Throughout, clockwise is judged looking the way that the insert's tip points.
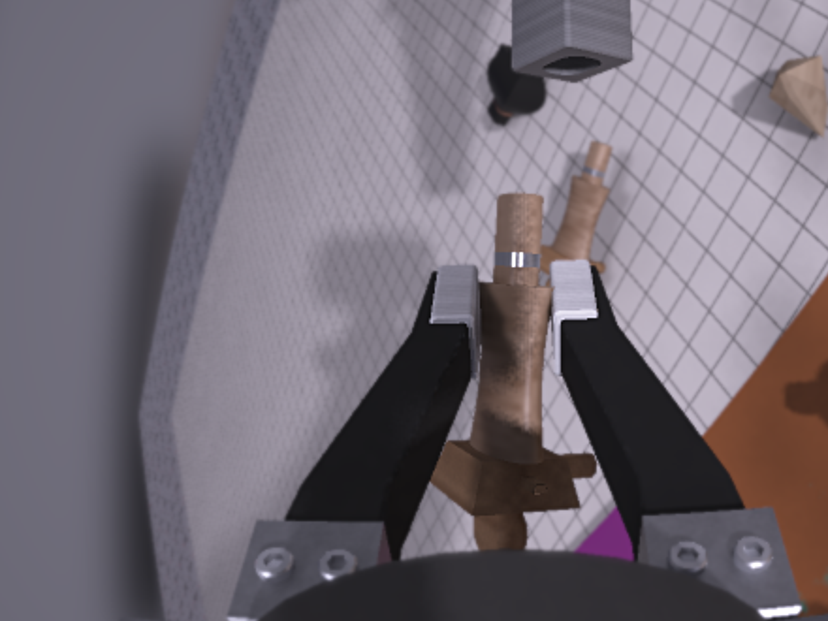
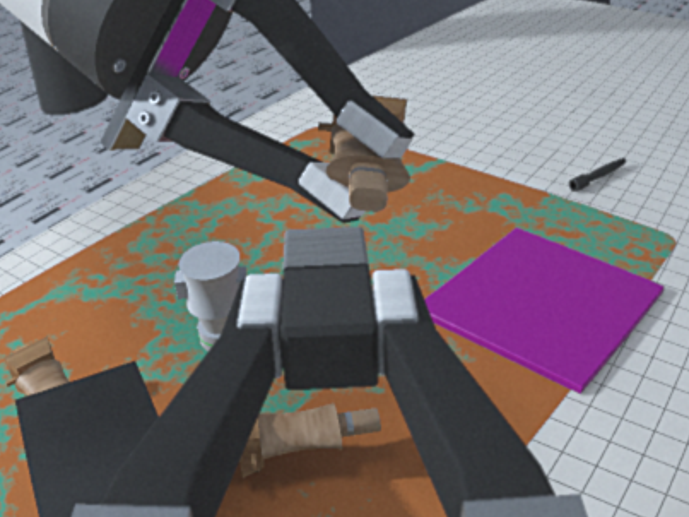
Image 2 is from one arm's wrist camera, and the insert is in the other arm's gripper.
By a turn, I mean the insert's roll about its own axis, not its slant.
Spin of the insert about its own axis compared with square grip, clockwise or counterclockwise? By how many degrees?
25.5° clockwise
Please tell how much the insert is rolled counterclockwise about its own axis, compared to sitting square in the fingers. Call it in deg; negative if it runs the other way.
-25.5
